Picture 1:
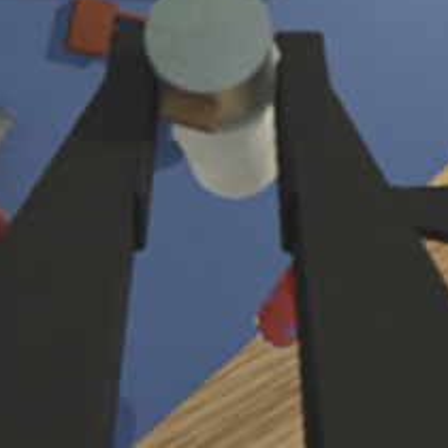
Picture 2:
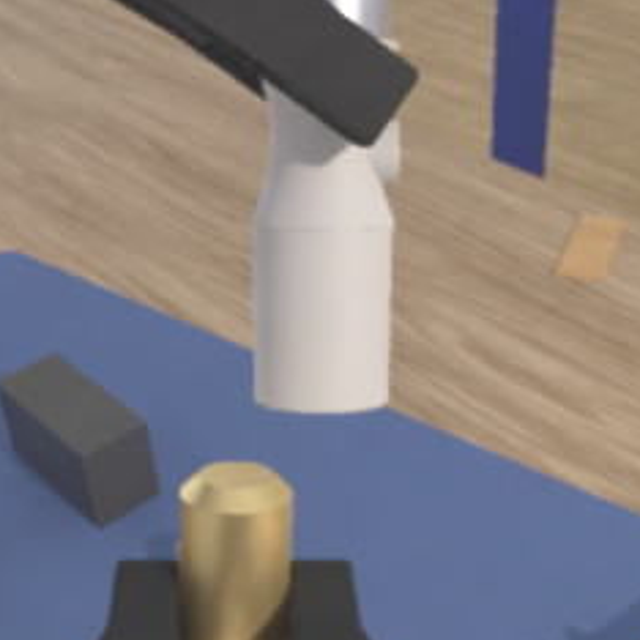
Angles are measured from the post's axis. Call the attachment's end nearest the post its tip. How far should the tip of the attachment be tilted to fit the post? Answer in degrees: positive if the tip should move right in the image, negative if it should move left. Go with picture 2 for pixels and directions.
-2°
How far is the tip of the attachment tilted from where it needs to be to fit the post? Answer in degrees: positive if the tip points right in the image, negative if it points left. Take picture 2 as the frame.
+2°
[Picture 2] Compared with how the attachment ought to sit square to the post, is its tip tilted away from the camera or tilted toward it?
Toward it
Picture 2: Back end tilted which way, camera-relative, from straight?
Away from the camera.
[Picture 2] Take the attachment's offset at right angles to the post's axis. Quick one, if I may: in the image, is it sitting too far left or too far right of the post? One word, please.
right
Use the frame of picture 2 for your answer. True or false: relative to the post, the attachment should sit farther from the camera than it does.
False
